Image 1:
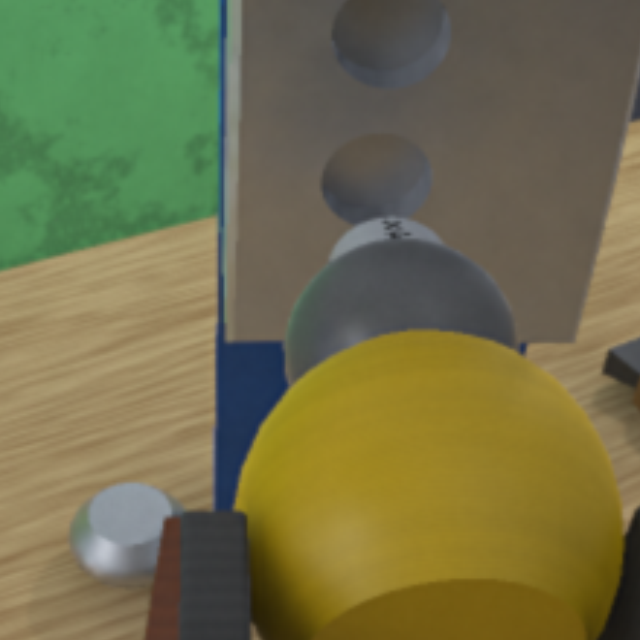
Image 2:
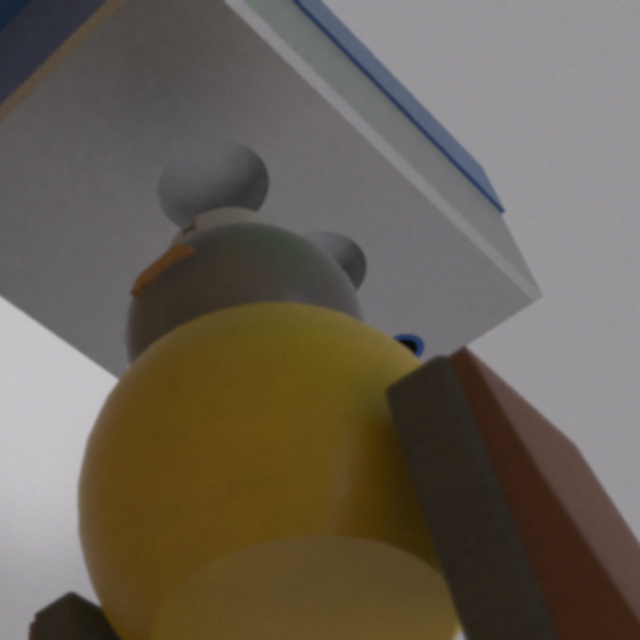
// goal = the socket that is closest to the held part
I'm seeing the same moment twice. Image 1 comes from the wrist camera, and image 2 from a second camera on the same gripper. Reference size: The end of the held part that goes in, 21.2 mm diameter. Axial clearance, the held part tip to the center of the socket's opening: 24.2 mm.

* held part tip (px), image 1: (387, 264)
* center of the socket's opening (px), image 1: (377, 181)
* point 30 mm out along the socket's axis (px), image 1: (399, 274)
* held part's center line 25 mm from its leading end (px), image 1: (403, 361)
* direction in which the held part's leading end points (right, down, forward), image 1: [0.03, -0.70, 0.71]
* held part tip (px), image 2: (225, 256)
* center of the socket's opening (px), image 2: (213, 188)
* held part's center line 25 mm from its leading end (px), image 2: (243, 346)
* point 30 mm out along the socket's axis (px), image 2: (232, 286)
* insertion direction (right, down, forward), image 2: [0.00, -0.67, 0.74]
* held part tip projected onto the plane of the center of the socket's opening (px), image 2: (210, 179)
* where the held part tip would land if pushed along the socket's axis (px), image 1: (370, 190)

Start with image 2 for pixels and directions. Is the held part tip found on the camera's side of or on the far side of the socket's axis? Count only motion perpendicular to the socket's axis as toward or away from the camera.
camera's side

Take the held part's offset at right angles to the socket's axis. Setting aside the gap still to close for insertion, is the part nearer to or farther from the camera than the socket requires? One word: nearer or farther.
nearer

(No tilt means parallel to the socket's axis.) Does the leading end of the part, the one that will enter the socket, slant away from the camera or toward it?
away

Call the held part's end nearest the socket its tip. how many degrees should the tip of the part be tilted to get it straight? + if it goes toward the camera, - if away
+3°
